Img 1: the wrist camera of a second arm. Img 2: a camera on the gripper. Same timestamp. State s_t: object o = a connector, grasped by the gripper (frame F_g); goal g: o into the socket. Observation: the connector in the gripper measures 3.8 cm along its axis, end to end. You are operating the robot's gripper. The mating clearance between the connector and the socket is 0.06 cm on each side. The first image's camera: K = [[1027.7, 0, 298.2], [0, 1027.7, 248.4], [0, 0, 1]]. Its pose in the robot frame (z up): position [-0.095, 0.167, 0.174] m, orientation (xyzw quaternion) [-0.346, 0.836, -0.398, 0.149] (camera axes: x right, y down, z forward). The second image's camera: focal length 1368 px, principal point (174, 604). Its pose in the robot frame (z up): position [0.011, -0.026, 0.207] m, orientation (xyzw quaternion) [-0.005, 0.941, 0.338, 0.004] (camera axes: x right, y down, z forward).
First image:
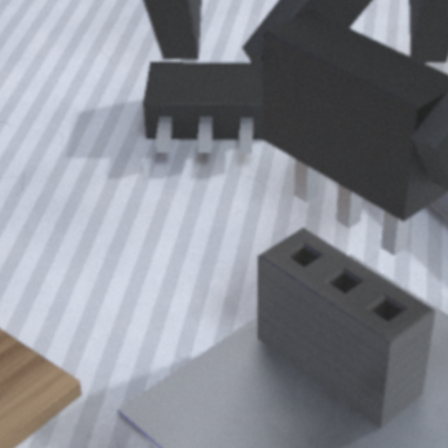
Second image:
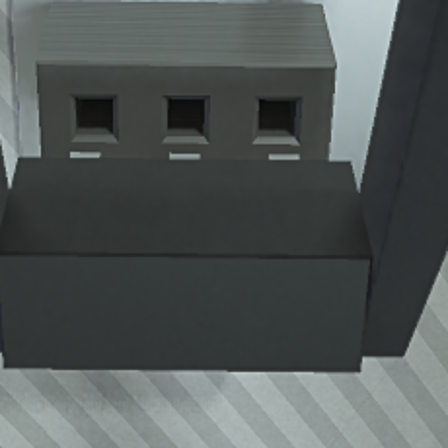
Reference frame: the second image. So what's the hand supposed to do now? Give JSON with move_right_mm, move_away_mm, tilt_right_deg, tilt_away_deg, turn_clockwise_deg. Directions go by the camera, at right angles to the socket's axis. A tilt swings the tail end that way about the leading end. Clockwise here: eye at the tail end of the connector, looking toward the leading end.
{"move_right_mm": 0.1, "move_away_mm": 0.0, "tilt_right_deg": 0, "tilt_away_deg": 0, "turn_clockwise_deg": 0}
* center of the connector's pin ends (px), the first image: (348, 220)
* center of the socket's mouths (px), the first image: (344, 280)
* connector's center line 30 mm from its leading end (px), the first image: (357, 93)
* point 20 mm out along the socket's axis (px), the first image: (349, 206)
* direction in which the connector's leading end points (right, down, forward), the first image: [-0.03, 0.77, 0.64]
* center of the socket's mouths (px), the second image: (185, 119)
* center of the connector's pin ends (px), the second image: (184, 168)
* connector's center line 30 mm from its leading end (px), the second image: (183, 278)
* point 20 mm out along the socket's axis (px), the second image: (184, 180)
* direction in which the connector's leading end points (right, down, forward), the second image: [0.01, -0.63, 0.77]
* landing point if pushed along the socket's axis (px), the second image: (184, 119)
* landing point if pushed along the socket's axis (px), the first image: (343, 280)
